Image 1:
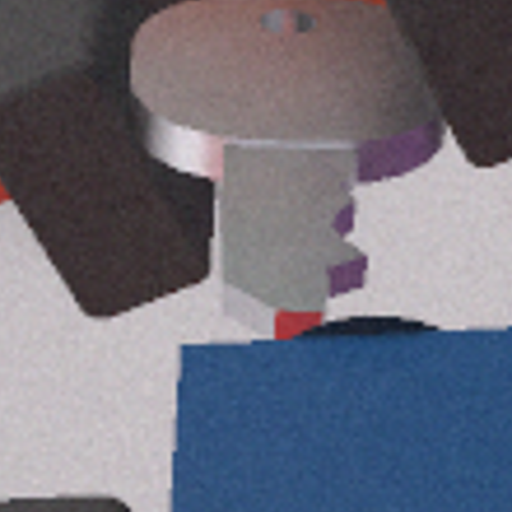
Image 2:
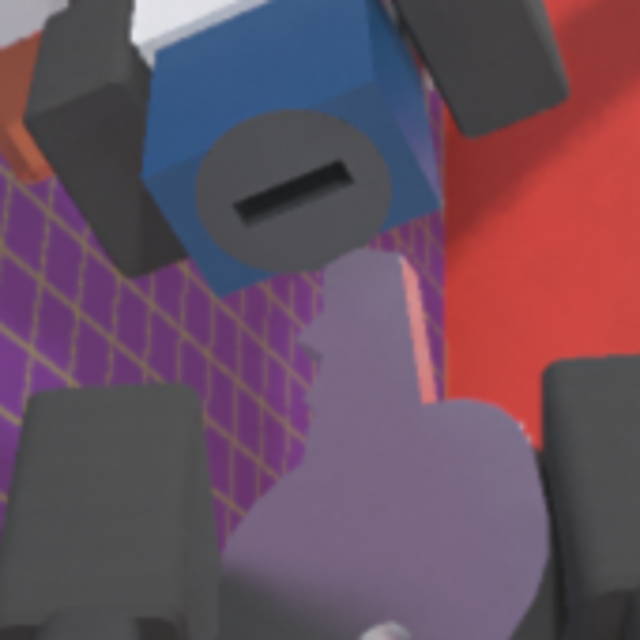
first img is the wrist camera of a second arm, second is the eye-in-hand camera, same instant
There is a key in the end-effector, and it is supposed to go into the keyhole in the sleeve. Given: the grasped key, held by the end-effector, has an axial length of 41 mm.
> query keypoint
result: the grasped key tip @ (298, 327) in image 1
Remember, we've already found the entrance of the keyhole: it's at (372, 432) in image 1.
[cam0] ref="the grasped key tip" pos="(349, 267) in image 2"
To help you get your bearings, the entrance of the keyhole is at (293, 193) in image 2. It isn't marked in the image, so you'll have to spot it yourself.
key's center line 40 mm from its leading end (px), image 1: (286, 19)
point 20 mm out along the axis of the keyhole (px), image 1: (360, 229)
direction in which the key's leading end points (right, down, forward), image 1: [0.00, 0.47, -0.88]
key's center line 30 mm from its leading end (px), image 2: (384, 585)
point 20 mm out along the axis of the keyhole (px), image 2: (298, 360)
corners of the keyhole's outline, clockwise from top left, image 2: (231, 203), (341, 158), (355, 183), (246, 228)
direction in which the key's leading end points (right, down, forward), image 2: [-0.05, -0.48, 0.87]
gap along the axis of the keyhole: 11.1 mm
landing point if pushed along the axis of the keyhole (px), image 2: (343, 181)
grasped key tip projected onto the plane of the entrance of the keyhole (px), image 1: (300, 446)

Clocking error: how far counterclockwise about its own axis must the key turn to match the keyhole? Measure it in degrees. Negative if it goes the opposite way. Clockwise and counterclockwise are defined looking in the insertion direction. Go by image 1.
-6

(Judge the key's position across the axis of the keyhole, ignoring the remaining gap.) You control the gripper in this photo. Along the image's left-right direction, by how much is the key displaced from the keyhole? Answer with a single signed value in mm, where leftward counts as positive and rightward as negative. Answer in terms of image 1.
+3.9 mm

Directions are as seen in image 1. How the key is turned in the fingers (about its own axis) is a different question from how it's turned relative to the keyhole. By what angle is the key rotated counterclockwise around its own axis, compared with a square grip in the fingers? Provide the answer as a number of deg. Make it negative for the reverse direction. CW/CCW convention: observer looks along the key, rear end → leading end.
28

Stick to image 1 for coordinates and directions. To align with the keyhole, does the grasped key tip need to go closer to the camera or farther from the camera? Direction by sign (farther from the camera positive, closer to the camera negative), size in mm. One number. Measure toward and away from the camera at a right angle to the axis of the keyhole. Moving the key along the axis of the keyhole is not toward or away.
-0.8

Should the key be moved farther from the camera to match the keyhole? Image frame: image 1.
No
